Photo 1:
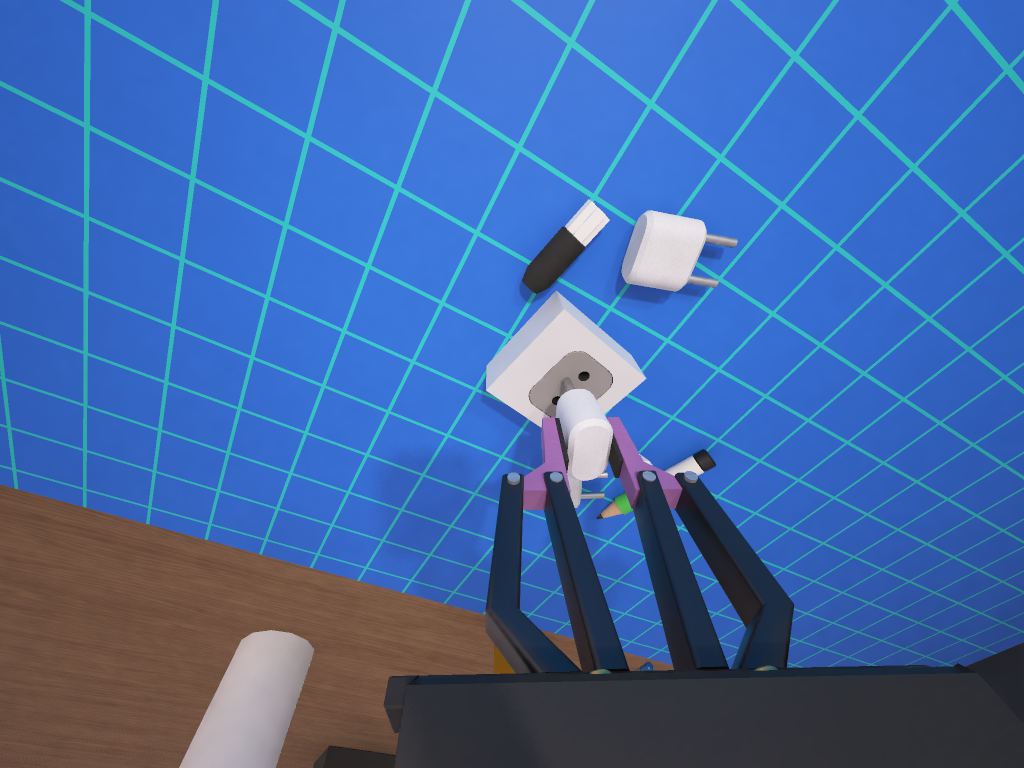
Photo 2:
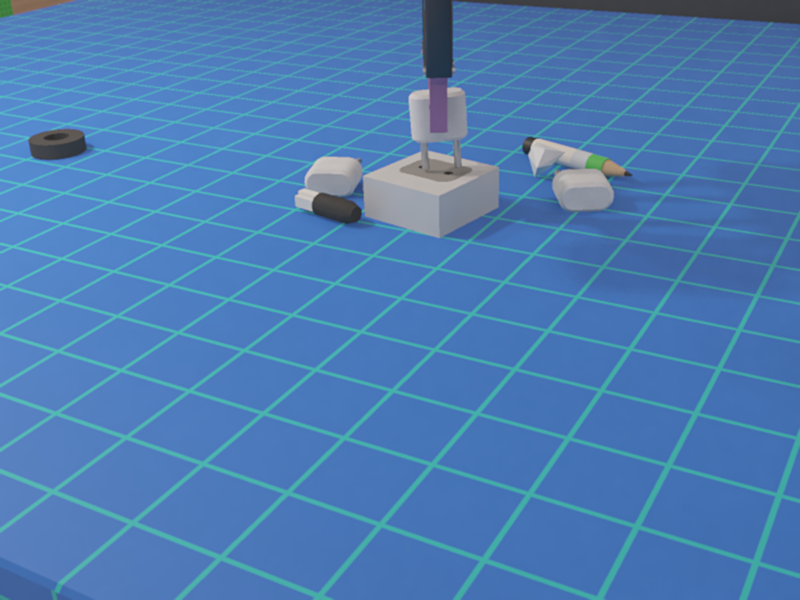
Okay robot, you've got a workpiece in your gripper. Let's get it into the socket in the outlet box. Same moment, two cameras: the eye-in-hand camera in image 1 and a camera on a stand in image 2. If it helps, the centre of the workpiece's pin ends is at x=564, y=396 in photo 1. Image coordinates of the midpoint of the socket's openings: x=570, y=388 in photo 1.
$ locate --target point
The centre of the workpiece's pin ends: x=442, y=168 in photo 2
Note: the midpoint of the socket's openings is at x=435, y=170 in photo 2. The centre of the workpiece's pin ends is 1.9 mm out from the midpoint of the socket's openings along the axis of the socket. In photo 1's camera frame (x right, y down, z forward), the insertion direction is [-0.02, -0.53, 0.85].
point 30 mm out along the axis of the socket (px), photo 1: x=581, y=425
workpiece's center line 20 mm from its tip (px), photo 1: x=574, y=419
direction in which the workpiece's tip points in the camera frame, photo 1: [-0.09, -0.48, 0.87]
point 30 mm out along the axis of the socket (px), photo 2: x=434, y=120
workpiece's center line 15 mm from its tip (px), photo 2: x=440, y=143
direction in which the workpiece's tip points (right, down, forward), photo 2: [0.09, 0.92, 0.38]
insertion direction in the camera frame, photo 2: [0.03, 0.90, 0.44]
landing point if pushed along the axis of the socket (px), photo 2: x=442, y=171
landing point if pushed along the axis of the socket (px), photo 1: x=564, y=394

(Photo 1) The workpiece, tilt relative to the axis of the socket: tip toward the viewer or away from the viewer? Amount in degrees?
away, 2 degrees

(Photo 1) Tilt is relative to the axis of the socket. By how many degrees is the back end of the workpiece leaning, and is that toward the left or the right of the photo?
5°, toward the right.

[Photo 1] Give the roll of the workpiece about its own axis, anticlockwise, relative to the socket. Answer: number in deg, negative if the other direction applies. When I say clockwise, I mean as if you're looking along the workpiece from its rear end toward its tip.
39

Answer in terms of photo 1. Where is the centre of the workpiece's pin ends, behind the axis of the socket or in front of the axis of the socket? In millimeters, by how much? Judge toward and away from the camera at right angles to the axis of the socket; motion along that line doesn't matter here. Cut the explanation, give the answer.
behind, 2.6 mm

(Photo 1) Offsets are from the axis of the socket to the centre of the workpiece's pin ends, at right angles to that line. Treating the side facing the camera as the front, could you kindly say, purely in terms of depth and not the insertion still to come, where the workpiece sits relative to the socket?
Behind it
